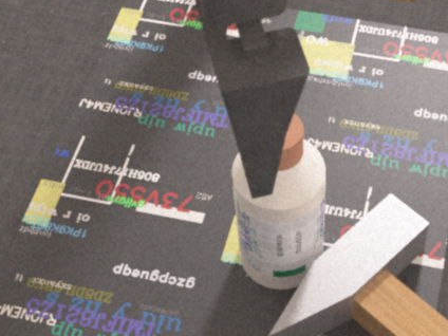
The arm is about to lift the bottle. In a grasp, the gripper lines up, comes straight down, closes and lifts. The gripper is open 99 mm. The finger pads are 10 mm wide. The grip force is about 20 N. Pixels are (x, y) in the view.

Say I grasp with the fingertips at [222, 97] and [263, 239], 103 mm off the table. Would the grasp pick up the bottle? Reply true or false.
false
